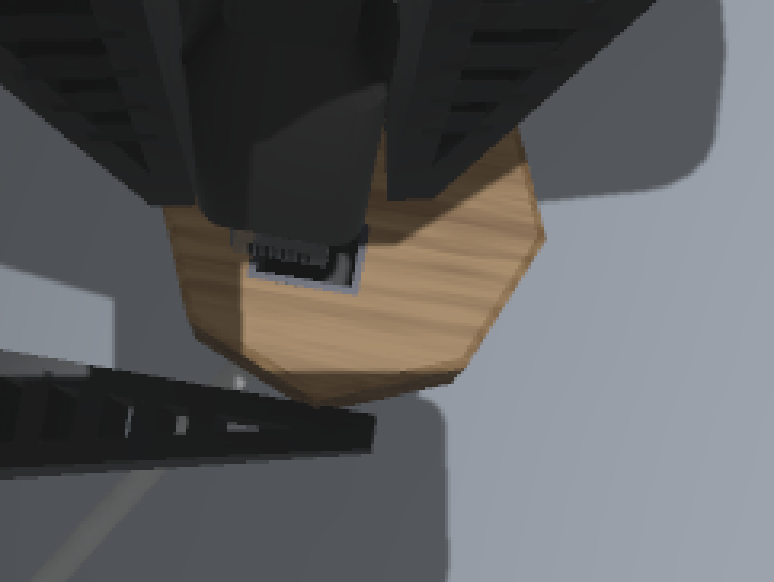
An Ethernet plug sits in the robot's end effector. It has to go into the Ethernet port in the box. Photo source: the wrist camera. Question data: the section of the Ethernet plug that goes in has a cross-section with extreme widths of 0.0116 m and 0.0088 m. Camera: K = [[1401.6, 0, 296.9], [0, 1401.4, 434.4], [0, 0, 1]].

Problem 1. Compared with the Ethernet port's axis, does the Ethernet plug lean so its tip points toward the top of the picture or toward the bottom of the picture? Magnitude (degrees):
Down, 7.7°
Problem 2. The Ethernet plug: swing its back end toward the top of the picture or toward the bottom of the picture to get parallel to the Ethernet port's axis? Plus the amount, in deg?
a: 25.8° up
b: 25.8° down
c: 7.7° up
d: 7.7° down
d
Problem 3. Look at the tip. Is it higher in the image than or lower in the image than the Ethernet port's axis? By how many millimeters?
0 mm
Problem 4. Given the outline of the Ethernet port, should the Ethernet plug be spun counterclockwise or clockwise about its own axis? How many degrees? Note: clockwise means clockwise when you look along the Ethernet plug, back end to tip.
Counterclockwise, 0.3°
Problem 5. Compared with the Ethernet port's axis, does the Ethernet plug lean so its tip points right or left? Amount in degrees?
Left, 1.5°
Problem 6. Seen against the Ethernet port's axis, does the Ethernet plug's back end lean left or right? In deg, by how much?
Right, 1.5°
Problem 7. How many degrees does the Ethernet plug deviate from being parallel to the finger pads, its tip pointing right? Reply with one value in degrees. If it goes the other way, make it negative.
-1.7
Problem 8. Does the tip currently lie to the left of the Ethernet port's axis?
Yes
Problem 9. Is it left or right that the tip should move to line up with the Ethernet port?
Right
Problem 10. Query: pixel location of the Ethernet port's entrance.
(308,251)
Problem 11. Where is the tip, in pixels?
(283,234)
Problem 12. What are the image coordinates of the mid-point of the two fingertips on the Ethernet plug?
(290,164)
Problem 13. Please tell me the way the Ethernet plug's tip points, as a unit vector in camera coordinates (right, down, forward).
[-0.02, 0.21, 0.98]
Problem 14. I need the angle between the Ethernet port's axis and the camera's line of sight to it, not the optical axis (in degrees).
12.1°
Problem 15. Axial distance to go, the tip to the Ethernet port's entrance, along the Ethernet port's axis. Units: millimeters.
Unclear when looking along the axis: roughly 4 to 24 mm. A side view would settle it.
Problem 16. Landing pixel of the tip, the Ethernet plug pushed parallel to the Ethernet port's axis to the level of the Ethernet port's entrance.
(284,250)
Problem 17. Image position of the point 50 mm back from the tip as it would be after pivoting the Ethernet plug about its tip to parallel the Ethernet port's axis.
(277,103)
